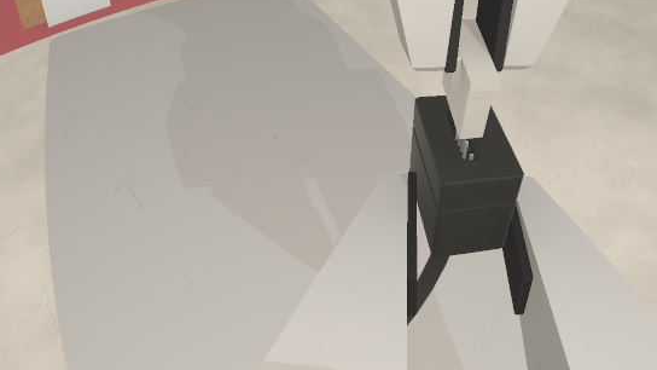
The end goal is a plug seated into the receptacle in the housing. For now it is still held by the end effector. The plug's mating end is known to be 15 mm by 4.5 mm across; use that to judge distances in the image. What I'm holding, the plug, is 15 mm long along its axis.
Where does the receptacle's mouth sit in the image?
(466, 132)
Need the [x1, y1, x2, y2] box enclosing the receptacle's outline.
[444, 108, 489, 160]
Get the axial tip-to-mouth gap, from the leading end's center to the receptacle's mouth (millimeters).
8.3 mm
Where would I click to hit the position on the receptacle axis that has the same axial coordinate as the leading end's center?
(471, 100)
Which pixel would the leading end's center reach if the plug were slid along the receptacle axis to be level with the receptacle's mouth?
(456, 142)
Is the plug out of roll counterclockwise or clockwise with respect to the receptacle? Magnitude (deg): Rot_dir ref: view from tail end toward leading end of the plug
0.0°
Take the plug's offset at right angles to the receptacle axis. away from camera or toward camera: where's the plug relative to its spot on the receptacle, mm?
toward camera, 3.4 mm
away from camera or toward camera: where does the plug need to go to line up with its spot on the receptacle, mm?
away from camera, 3.4 mm
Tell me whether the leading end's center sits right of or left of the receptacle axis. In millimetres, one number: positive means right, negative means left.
-1.7
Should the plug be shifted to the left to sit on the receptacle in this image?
No
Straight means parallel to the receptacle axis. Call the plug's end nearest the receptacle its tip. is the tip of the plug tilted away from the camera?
yes
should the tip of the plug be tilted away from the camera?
no
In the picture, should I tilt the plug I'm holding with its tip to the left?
No
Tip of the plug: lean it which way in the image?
Right
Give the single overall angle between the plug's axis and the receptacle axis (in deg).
8.8°
